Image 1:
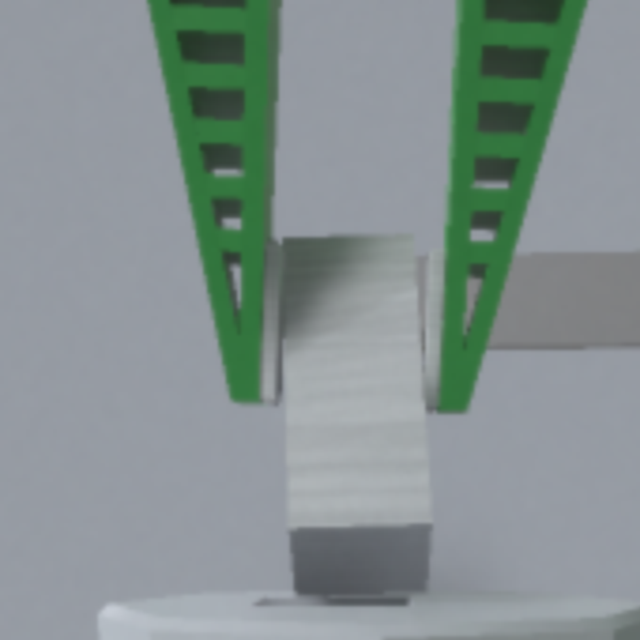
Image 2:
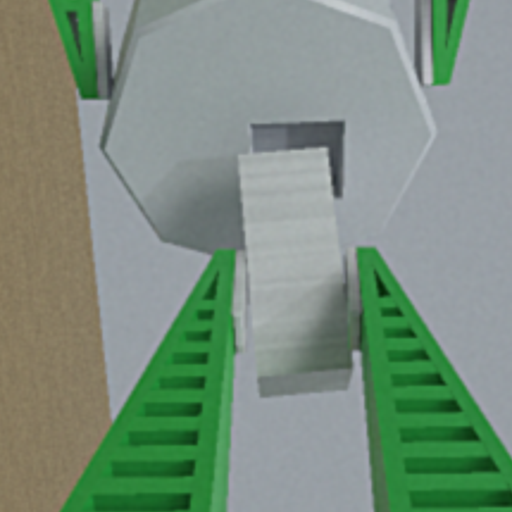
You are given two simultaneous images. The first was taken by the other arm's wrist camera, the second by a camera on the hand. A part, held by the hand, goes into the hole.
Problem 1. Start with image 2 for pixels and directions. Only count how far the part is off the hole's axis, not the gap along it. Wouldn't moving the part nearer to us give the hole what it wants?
No

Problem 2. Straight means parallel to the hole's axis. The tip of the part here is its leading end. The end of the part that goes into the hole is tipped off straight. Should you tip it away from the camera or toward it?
away

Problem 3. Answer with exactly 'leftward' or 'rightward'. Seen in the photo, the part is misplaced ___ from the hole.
leftward

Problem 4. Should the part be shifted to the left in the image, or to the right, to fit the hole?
It should be shifted to the right.
